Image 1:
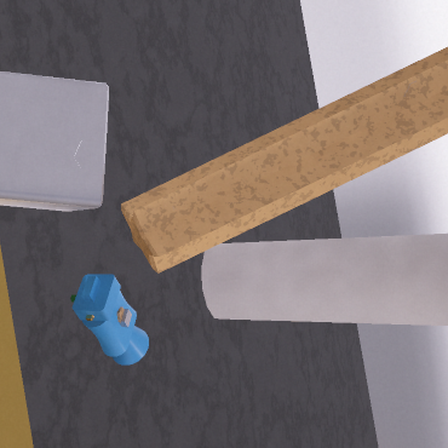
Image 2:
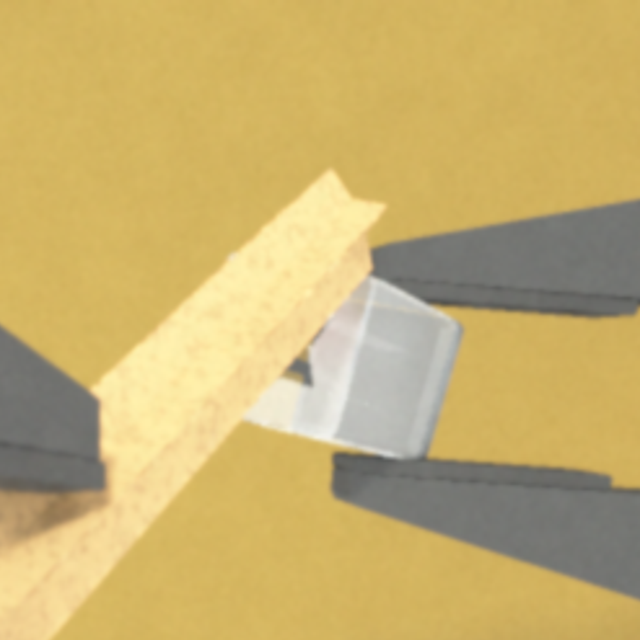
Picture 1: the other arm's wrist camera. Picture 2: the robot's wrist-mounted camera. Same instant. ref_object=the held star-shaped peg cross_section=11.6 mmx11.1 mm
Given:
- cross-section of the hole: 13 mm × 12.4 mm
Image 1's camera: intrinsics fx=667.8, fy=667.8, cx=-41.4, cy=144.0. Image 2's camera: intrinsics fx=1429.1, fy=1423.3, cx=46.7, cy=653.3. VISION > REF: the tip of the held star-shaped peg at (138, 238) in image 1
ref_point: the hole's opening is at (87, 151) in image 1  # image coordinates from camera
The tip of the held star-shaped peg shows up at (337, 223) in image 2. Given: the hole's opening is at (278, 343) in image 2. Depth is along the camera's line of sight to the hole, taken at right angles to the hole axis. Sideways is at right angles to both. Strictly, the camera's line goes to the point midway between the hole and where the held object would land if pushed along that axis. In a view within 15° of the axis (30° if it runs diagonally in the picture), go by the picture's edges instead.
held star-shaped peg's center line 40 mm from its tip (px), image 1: (379, 122)
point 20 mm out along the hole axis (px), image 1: (206, 163)
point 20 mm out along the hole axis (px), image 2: (197, 313)
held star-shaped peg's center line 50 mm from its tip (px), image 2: (141, 424)
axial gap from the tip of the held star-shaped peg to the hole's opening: 0.007 m
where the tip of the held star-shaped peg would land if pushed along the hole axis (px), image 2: (360, 237)
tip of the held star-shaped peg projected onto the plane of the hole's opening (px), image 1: (94, 234)
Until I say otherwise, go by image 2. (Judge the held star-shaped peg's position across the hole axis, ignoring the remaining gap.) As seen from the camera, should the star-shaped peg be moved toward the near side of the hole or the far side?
far
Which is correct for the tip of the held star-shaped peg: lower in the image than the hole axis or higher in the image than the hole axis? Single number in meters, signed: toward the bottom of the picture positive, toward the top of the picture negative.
-0.014
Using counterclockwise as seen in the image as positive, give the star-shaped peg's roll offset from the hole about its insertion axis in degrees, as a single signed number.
-8
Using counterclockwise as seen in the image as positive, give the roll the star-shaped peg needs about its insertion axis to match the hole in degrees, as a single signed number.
8
